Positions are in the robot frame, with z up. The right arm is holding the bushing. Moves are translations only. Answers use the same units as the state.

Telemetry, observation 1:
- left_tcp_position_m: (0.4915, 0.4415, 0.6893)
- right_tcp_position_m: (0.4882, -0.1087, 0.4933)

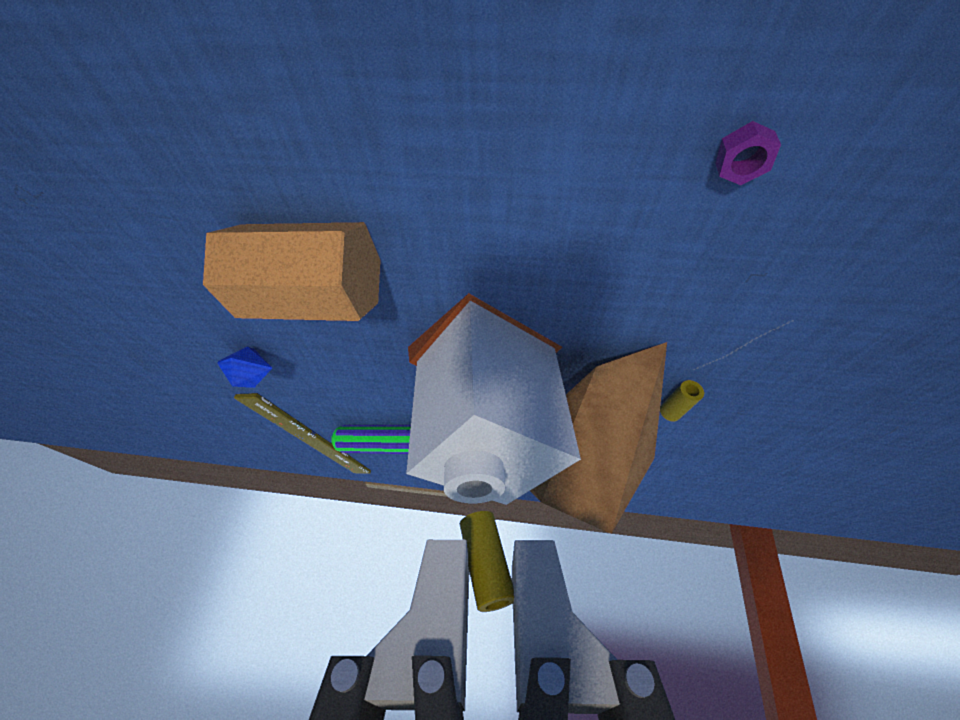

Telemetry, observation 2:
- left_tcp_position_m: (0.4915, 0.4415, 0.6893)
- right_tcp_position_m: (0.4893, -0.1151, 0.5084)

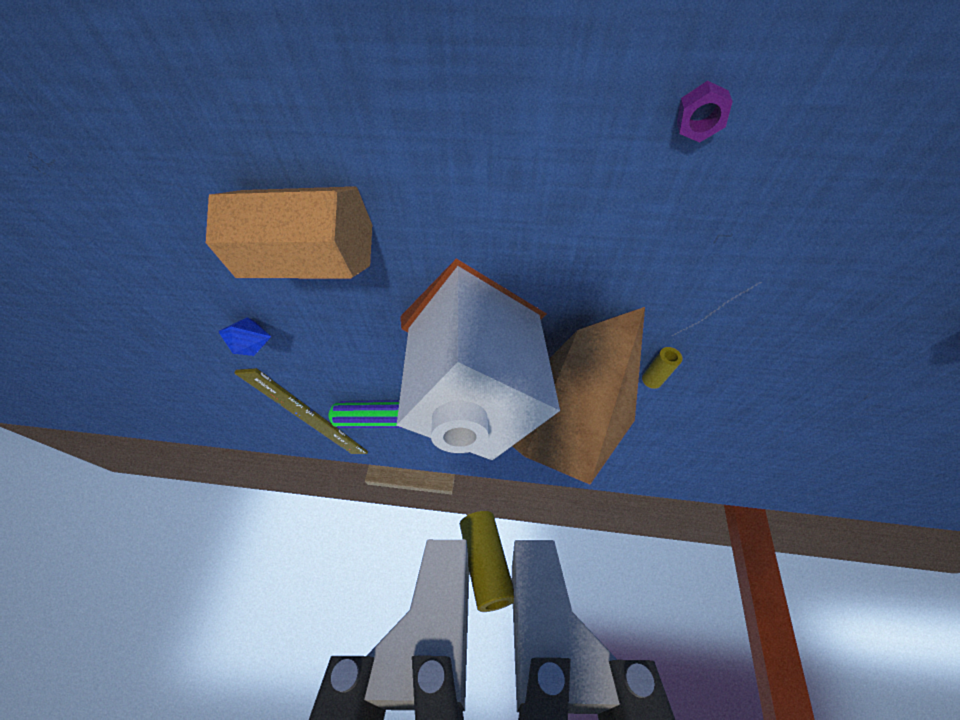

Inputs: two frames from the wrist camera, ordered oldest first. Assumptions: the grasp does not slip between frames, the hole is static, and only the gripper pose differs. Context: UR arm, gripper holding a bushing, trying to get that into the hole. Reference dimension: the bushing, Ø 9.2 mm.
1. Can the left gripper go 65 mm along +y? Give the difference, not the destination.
(0.0000, 0.0650, 0.0000)
